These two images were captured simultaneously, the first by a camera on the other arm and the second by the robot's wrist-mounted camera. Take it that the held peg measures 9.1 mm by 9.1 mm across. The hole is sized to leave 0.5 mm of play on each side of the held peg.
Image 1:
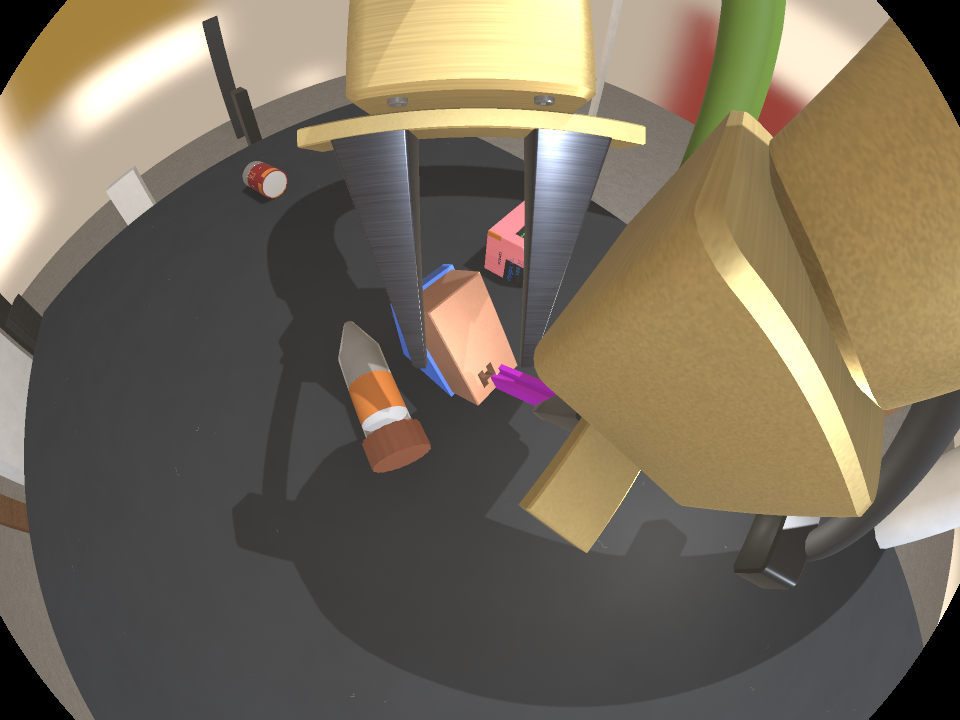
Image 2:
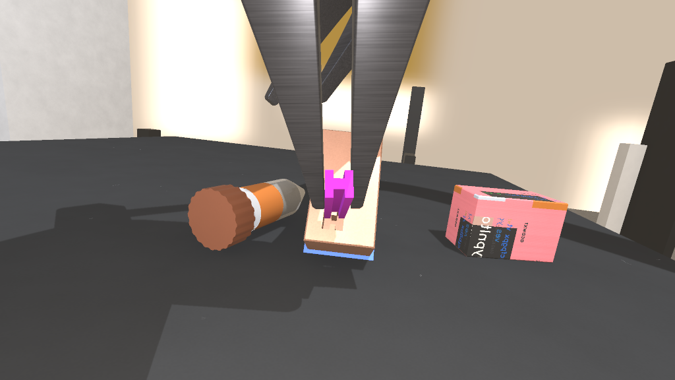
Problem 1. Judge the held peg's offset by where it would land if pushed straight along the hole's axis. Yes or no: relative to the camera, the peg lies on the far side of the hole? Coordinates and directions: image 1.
No
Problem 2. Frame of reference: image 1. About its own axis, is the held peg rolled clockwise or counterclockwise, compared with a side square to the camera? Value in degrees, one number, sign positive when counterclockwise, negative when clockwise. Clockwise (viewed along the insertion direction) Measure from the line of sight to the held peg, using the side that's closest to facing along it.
-24
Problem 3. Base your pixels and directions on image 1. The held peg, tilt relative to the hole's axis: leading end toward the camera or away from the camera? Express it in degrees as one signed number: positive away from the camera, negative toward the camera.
-7
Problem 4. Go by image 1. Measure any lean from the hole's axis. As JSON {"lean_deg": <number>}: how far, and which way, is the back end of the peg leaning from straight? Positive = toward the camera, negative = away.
{"lean_deg": -7}
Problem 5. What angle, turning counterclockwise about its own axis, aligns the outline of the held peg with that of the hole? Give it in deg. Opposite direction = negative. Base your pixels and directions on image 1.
-7
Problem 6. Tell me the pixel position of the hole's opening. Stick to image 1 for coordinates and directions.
x=487, y=375
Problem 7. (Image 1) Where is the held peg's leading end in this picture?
x=498, y=376
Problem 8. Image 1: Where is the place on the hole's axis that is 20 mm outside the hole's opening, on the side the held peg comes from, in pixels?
x=515, y=386
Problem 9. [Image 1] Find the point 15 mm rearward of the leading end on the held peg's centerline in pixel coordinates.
x=523, y=386
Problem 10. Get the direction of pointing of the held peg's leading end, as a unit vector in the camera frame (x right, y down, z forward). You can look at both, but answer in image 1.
[-0.72, -0.29, 0.63]
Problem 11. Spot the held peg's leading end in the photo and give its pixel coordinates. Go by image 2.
x=334, y=208
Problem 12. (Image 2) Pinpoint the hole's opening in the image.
x=333, y=219
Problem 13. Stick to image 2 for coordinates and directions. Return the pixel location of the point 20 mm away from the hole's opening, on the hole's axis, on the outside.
x=333, y=206
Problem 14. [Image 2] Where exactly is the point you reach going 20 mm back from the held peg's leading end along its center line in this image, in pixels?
x=336, y=199
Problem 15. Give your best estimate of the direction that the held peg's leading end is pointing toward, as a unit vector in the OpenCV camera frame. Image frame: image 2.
[-0.04, 0.21, 0.98]
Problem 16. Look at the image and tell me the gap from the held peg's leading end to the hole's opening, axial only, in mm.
9.6 mm
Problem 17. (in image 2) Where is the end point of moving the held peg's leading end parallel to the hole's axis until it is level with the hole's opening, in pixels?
x=334, y=214
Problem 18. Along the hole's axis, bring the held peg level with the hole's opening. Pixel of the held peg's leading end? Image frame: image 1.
x=485, y=371
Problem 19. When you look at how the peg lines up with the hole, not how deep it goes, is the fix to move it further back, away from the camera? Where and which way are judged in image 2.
No
